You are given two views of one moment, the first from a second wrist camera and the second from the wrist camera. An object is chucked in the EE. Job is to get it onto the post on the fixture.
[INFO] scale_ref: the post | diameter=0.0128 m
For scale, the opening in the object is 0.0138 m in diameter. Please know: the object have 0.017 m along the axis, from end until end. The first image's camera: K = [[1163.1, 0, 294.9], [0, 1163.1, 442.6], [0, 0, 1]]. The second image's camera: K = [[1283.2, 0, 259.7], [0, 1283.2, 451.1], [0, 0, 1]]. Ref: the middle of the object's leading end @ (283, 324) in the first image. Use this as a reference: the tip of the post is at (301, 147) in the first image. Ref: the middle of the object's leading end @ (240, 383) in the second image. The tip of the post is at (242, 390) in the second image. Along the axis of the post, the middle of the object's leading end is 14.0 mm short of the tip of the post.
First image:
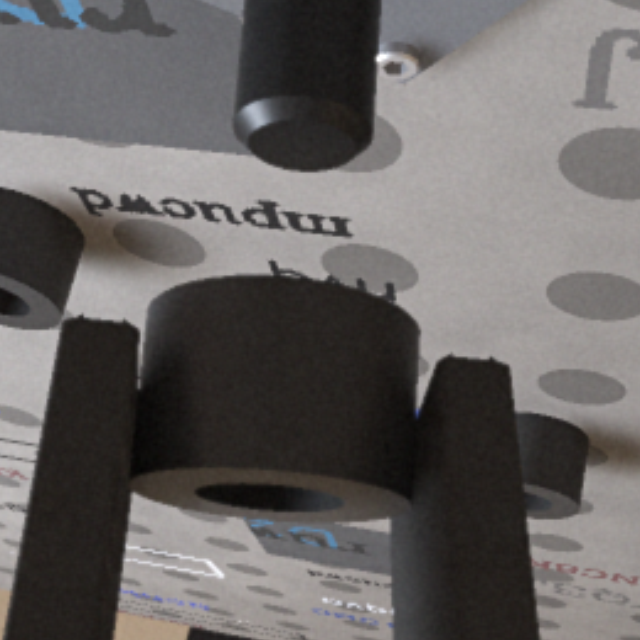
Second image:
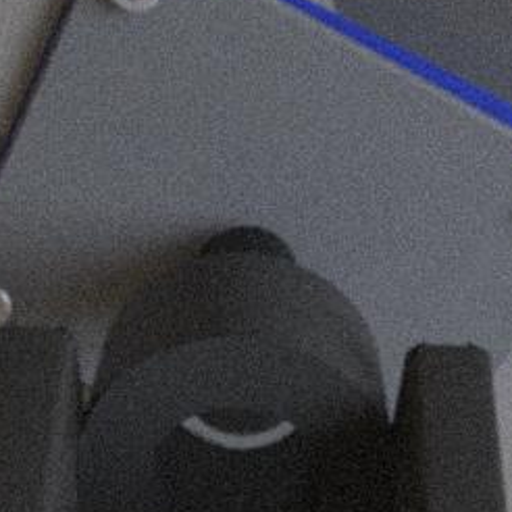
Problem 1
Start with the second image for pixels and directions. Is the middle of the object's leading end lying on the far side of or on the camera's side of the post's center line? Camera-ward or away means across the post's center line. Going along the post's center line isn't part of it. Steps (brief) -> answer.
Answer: The second image: leading end at (240, 383), post at (242, 390)
The first image: leading end at (283, 324), post at (301, 147)
Let g be the gap along the axis, d the offset away from the second image's camera, and s the offset to the right in the second image
s ≈ -0.3 mm
In the second image it looks -0.6 mm out along the axis: 0.48 g + 0.88 d = -0.6
In the first image it looks 16.2 mm out along the axis: 0.89 g - 0.46 d - 0.04 s = 16.2
Solving: g = 13.9 mm, d = -8.3 mm
Final answer: Camera's side
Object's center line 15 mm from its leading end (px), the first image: (271, 480)
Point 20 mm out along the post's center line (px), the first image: (285, 359)
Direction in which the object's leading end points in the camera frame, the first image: [0.07, -0.97, 0.22]
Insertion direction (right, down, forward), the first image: [0.07, -0.97, 0.22]
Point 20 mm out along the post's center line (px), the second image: (238, 496)
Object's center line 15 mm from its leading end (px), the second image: (236, 471)
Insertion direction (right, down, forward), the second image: [0.01, -0.52, 0.85]
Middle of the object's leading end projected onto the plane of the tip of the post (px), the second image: (242, 317)
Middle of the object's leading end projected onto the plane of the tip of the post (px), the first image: (294, 187)
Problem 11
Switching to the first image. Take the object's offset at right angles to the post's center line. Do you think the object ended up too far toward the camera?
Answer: No
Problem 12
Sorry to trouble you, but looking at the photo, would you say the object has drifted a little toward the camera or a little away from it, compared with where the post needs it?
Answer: away
